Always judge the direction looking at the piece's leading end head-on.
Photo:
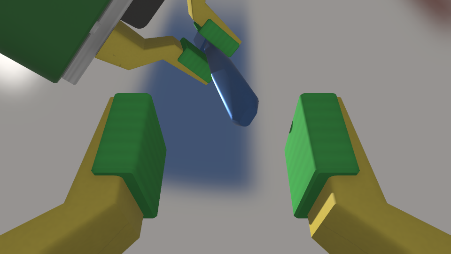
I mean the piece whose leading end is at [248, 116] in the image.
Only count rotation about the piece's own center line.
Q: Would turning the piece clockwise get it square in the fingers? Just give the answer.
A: yes
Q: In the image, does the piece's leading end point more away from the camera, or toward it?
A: toward
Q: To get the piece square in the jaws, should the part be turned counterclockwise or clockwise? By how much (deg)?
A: clockwise, 11°
